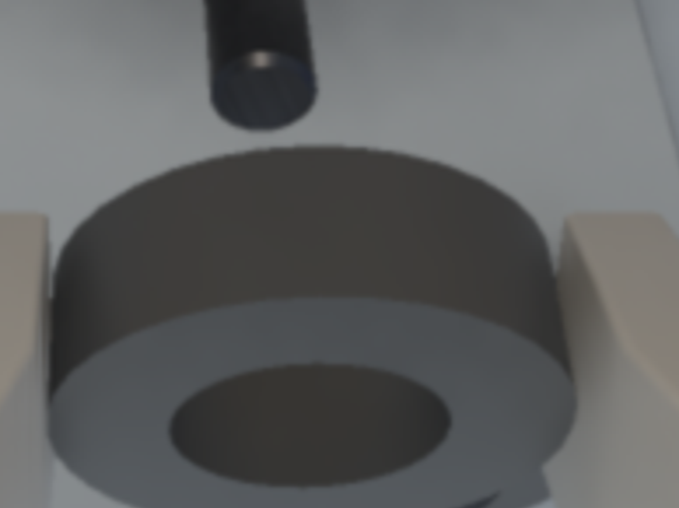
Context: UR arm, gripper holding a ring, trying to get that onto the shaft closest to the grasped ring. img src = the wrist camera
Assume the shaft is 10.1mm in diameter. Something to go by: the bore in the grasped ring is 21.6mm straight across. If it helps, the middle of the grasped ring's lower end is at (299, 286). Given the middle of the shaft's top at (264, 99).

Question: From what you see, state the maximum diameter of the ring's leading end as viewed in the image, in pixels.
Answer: 498 px
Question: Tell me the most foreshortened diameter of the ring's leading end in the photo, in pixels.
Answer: 253 px
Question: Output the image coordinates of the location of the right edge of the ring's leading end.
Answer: (550, 270)
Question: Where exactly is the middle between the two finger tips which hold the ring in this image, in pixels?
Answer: (300, 337)
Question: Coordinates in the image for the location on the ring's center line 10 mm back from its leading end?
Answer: (307, 398)
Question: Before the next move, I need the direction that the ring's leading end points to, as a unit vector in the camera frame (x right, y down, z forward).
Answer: [0.00, -0.77, 0.63]
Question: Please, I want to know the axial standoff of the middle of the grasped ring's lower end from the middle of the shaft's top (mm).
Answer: 23 mm
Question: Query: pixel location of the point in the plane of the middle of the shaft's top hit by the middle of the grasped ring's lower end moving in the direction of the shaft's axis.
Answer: (278, 93)
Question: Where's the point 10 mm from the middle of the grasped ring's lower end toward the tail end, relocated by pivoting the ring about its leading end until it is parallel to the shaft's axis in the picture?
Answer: (310, 386)
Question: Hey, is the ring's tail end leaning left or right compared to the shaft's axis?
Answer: Left
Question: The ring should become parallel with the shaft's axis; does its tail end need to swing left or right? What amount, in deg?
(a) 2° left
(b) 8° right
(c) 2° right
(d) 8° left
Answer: c
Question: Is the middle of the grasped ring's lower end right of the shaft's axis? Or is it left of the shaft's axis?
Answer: Right
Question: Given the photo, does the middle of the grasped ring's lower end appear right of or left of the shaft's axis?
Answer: Right
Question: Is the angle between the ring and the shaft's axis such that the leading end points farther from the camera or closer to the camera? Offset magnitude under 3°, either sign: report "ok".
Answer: Closer
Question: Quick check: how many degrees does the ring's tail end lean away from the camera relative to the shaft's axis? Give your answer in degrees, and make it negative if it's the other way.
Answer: +10
